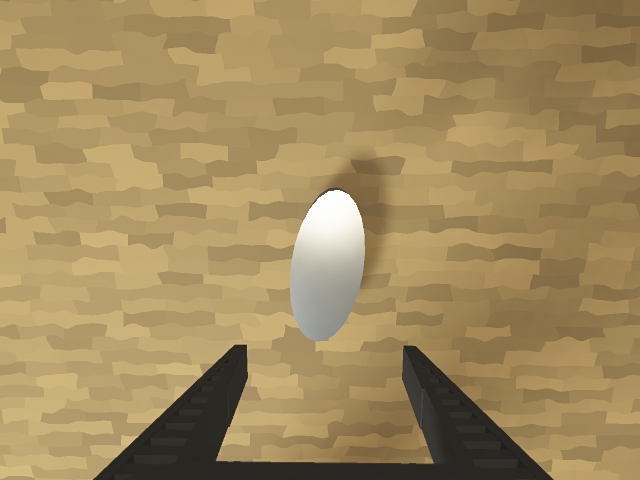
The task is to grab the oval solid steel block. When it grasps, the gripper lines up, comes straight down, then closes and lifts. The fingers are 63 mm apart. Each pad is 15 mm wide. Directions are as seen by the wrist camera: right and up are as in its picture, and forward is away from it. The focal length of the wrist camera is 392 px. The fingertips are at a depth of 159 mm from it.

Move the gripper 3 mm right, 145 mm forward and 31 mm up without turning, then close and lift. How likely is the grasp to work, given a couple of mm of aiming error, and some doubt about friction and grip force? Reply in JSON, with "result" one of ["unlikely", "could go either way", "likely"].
{"result": "could go either way"}

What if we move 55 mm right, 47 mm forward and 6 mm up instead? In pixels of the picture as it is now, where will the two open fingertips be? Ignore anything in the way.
[369, 323] and [489, 324]

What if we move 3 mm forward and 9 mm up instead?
[248, 338] and [401, 339]

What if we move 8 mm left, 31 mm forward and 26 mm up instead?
[242, 288] and [372, 289]

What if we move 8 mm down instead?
[247, 381] and [402, 382]

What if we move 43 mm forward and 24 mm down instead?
[262, 382] and [384, 383]

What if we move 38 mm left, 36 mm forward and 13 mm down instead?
[183, 366] and [309, 367]

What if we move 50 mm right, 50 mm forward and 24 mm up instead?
[357, 287] and [476, 288]

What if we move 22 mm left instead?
[194, 361] and [348, 362]
